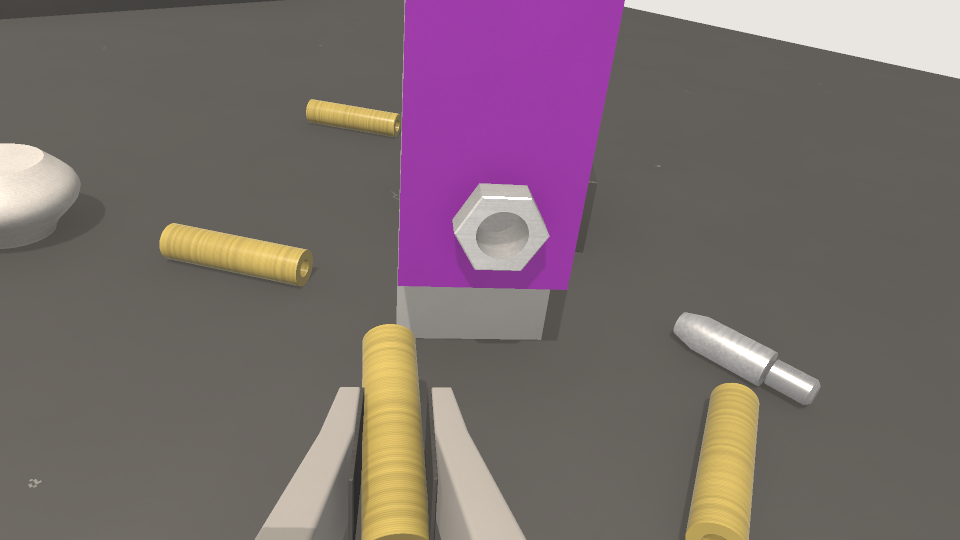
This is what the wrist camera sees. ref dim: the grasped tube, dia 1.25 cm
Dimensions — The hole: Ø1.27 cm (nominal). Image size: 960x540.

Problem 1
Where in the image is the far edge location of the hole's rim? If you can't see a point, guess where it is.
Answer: (503, 258)
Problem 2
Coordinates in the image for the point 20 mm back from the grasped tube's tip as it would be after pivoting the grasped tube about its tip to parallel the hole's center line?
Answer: (386, 402)
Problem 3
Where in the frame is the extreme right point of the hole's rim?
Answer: (529, 233)
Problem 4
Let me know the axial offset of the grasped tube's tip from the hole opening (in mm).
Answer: 10.8
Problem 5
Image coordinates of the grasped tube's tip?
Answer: (389, 341)
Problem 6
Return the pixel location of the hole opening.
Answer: (502, 235)
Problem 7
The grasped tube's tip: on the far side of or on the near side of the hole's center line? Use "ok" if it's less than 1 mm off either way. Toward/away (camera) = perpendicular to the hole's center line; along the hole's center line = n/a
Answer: Far side
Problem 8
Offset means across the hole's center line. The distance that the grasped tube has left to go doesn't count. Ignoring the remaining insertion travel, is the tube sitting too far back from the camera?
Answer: Yes.
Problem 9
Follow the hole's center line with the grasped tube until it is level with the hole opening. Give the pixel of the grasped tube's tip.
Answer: (390, 314)
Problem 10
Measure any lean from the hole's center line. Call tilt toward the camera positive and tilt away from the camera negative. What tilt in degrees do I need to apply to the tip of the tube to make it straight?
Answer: -10°
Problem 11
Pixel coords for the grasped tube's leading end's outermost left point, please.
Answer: (362, 345)
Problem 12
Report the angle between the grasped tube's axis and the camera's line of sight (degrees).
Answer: 49
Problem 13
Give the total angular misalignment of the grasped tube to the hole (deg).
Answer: 10
